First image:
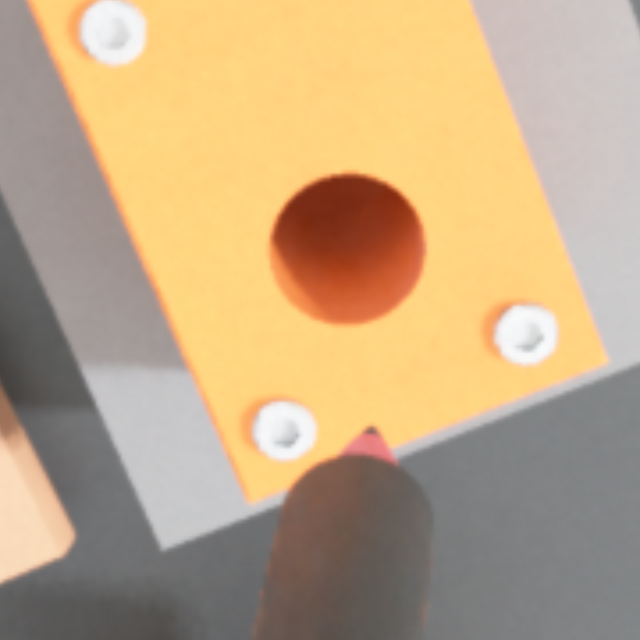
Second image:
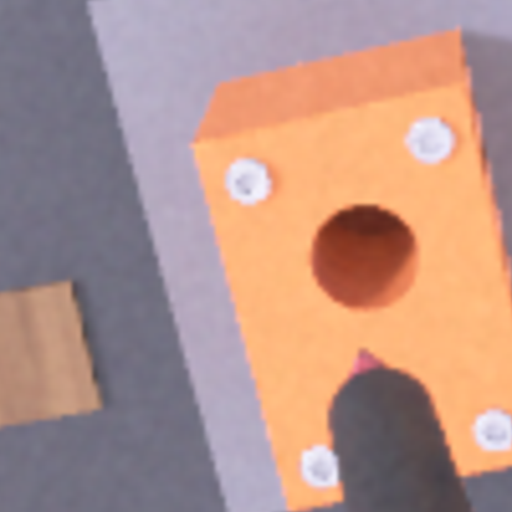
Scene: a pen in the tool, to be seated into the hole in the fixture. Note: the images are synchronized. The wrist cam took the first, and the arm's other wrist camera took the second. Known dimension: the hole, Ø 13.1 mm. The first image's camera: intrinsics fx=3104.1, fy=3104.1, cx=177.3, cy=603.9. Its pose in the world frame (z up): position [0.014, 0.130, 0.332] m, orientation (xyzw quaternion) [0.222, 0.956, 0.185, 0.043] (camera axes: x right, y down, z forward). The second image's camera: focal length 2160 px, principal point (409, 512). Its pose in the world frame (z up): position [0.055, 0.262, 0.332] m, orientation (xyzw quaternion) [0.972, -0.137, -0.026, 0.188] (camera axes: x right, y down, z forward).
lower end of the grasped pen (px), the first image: (371, 432)
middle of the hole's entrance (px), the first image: (347, 250)
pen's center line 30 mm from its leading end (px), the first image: (346, 589)
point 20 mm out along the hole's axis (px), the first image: (360, 319)
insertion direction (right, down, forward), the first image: [0.00, -0.37, 0.93]
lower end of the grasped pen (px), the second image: (363, 353)
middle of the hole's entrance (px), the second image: (365, 258)
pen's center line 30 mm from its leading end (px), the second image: (393, 461)
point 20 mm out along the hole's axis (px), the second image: (361, 305)
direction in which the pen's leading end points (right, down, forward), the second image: [-0.11, -0.38, 0.92]
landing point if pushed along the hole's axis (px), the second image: (370, 245)
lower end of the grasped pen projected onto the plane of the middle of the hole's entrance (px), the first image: (342, 269)
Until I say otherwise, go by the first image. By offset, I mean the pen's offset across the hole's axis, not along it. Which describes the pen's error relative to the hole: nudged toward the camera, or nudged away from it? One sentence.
It's nudged away from the camera.
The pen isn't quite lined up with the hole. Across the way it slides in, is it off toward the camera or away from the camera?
away
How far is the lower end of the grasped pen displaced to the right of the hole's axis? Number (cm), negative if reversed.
-0.07
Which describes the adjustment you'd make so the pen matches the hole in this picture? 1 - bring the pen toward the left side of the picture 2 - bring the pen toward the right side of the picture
2
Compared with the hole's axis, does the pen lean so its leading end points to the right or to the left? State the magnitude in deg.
right, 6°
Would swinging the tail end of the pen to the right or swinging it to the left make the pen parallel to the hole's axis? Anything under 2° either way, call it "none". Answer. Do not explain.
right
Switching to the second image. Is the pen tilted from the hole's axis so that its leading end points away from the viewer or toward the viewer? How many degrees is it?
0°
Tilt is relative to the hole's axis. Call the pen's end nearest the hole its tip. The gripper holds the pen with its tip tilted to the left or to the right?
The tip is tilted to the left.
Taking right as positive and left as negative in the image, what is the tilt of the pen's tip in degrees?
-6°
